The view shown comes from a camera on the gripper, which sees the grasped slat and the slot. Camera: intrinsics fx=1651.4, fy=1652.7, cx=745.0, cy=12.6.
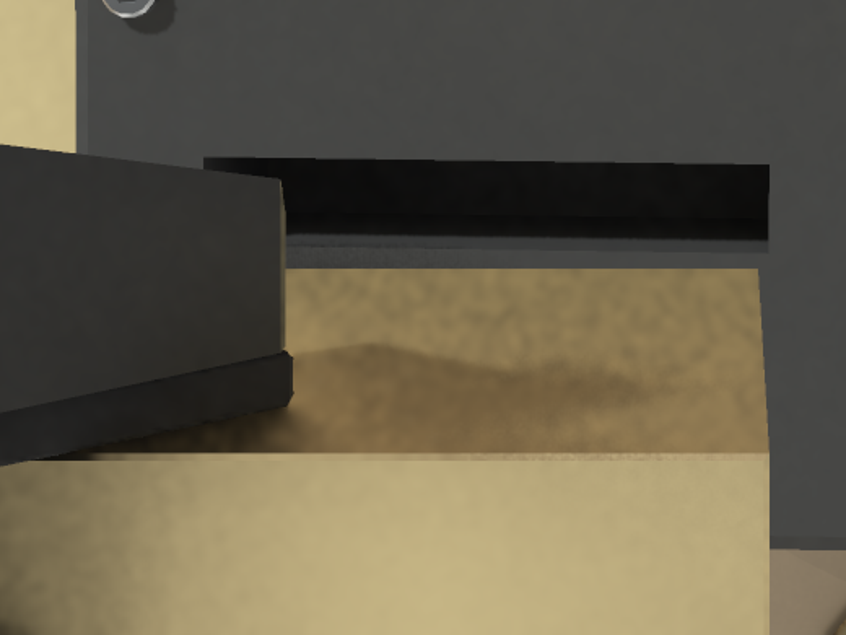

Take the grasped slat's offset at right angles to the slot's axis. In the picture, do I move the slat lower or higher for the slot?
Move it higher in the picture.
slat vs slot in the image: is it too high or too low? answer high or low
low
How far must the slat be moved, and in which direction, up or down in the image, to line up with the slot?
2.5 mm up
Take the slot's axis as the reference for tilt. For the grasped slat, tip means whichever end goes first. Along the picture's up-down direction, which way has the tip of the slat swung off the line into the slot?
Downward
